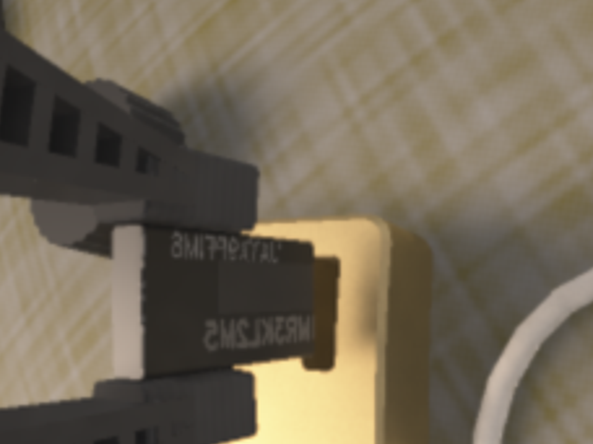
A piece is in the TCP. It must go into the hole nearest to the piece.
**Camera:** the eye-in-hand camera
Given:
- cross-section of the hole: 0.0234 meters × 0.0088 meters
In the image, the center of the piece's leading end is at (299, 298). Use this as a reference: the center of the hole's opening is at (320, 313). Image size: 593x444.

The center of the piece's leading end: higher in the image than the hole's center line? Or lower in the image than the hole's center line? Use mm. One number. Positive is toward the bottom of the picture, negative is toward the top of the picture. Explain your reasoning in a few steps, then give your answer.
Tip at (299, 298), hole at (320, 313)
Gap along the axis ≈ 9.5 mm
Pushed straight in, it lands at (324, 304)
Its miss has a component of 9.3 px toward the top of the picture
Scale that way ≈ 5.0 px/mm
Offset = 9.3 / 5.0 = 1.9 mm
Final answer: -1.9
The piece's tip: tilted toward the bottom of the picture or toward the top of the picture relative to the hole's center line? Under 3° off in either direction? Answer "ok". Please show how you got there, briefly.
Tip at (299, 298)
30 mm back along its center line: (200, 300)
If it were straight, that would be at (202, 276)
The difference has a component of 24.4 px toward the bottom of the picture
At about 6.37 px/mm, that's 24.4 / 6.37 = 3.8 mm
Its rear end leans asin(3.8 / 30) = 7° that way, so its tip points toward the top of the picture
Final answer: Up
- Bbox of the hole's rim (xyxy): [300, 255, 340, 372]
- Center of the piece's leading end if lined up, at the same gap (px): (295, 308)
